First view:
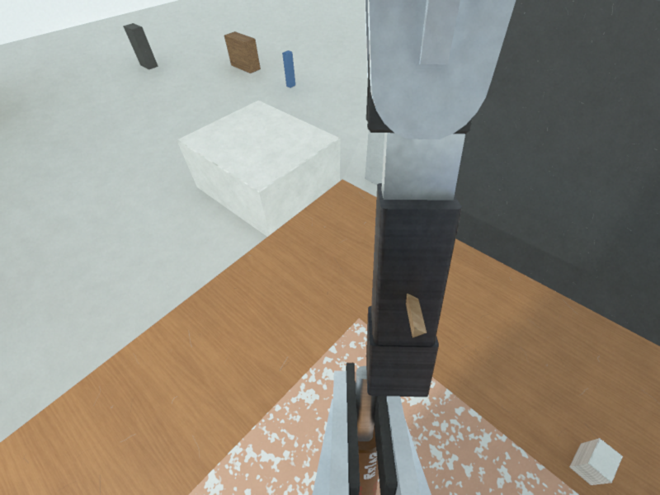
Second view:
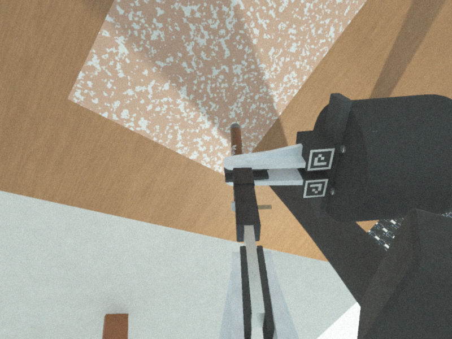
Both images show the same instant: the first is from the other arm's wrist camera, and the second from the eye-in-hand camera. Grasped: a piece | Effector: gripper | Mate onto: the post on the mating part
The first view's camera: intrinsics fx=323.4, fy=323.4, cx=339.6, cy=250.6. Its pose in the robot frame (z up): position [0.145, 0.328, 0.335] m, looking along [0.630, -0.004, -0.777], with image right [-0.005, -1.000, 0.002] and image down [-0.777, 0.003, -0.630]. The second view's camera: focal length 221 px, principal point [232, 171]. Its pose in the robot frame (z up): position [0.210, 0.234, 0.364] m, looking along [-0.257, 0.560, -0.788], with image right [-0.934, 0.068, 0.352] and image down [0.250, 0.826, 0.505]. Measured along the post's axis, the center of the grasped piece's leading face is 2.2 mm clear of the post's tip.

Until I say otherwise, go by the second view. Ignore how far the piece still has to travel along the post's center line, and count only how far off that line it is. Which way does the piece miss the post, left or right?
right
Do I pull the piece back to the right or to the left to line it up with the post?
left
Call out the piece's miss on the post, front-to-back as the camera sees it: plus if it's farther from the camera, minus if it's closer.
-6.2 mm
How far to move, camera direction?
6.2 mm away from the camera.
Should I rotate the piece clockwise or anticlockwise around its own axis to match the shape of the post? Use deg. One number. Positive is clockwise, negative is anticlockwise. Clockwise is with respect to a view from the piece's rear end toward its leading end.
-2
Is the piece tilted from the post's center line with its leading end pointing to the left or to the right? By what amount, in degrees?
Left, 1°
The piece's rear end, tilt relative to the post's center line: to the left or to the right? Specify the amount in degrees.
Right, 1°
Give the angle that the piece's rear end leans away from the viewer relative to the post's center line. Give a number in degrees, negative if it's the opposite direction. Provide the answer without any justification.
1
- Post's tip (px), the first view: [367, 372]
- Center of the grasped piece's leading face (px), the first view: [395, 374]
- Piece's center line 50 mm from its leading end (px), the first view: [419, 163]
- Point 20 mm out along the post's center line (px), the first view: [371, 310]
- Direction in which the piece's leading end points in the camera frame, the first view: [0.02, 0.85, 0.53]
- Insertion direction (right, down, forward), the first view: [0.00, 0.85, 0.52]
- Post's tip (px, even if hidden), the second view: [238, 182]
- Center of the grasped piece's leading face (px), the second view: [242, 176]
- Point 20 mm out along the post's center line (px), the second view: [240, 203]
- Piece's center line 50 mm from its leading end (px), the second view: [249, 242]
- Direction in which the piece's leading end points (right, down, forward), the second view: [-0.03, -0.57, 0.82]
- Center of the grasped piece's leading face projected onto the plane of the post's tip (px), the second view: [242, 174]
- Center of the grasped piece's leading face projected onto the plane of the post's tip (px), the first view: [394, 380]
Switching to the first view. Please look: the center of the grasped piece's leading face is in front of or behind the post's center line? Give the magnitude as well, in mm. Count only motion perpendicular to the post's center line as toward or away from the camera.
In front, 1.2 mm
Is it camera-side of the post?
Yes.
